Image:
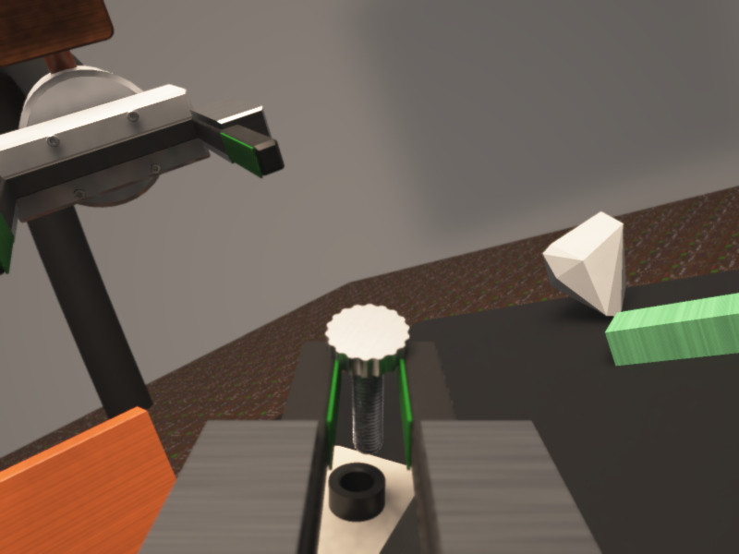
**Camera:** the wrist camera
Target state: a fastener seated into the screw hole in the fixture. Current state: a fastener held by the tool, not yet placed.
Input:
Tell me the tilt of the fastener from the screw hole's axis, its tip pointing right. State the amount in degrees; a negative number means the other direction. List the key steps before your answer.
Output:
Tip at [368, 443]
30 mm back along its center line: [367, 363]
If it were straight, that would be at [368, 341]
The difference has a component of 1.3 px left
At about 4.05 px/mm, that's 1.3 / 4.05 = 0.3 mm
Its back end leans asin(0.3 / 30) = 1° that way, so its tip points right
So: 1
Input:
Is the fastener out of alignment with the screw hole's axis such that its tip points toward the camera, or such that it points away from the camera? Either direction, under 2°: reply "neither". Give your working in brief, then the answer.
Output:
If it were straight, the fastener would be seen about 56° from end-on
It's seen about 38° from end-on
Its back end leans 56 - 38 = 18° toward the camera, so its tip points away from the camera
So: away
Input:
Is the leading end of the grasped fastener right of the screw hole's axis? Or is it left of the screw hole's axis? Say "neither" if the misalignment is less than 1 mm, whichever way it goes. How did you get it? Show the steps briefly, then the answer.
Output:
Tip at [368, 443], screw hole at [356, 479]
Gap along the axis ≈ 8.7 mm
Pushed straight in, it lands at [367, 471]
Its miss has a component of 10.8 px right
Scale that way ≈ 3.68 px/mm
Offset = 10.8 / 3.68 = 2.9 mm
So: right
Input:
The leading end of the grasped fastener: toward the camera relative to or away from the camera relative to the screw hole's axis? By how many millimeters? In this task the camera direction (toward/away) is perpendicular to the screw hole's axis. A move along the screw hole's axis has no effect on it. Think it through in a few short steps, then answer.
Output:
Tip at [368, 443], screw hole at [356, 479]
Gap along the axis ≈ 8.7 mm
Pushed straight in, it lands at [367, 471]
Its miss has a component of 8.6 px away from the camera
Scale that way ≈ 2.32 px/mm
Offset = 8.6 / 2.32 = 3.7 mm
So: away, 3.7 mm
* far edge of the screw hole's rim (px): [357, 469]
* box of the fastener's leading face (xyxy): [353, 432, 382, 455]
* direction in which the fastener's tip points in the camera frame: [0.00, 0.81, 0.59]
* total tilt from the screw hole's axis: 19°
